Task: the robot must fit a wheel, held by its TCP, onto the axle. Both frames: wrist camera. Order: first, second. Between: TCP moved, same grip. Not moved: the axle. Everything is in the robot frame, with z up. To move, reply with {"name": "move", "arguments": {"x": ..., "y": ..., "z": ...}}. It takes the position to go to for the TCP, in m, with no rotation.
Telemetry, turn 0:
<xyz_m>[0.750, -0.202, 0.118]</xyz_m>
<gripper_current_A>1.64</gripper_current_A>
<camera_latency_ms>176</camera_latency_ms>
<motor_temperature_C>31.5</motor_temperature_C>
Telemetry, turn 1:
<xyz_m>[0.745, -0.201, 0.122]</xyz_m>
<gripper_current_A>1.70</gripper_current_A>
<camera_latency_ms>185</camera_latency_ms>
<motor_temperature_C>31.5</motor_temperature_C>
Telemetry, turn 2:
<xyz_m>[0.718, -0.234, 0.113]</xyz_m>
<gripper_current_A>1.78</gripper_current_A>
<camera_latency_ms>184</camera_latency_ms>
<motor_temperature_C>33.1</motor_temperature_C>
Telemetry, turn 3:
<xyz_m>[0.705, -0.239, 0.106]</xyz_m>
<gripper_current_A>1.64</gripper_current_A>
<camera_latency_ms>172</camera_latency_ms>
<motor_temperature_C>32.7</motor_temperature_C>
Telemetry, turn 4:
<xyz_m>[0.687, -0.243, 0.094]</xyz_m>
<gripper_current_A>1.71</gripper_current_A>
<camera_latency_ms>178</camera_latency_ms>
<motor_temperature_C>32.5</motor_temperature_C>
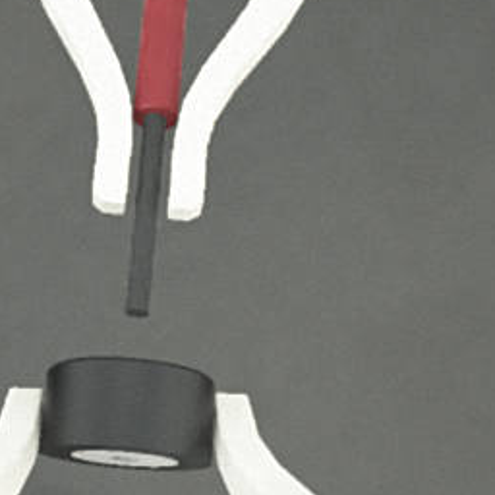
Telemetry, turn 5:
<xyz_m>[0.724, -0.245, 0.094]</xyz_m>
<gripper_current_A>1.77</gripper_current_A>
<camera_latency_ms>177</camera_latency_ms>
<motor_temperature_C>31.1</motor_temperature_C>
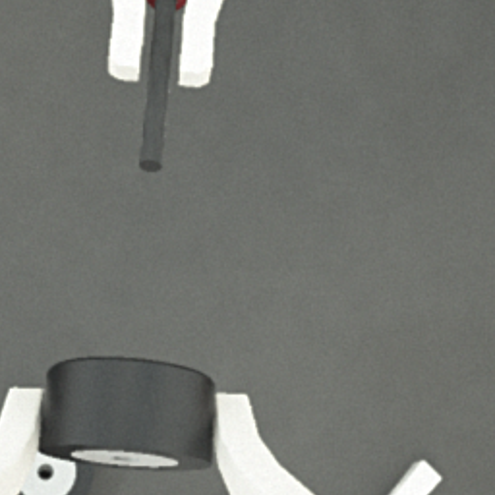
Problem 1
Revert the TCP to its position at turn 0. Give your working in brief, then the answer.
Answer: Now at [0.724, -0.245, 0.094]
Move by [0.026, 0.043, 0.024]
x: 0.724 + 0.026 = 0.750
y: -0.245 + 0.043 = -0.202
z: 0.094 + 0.024 = 0.118
Answer: {"name": "move", "arguments": {"x": 0.750, "y": -0.202, "z": 0.118}}
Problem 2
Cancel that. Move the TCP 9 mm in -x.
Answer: {"name": "move", "arguments": {"x": 0.715, "y": -0.245, "z": 0.094}}
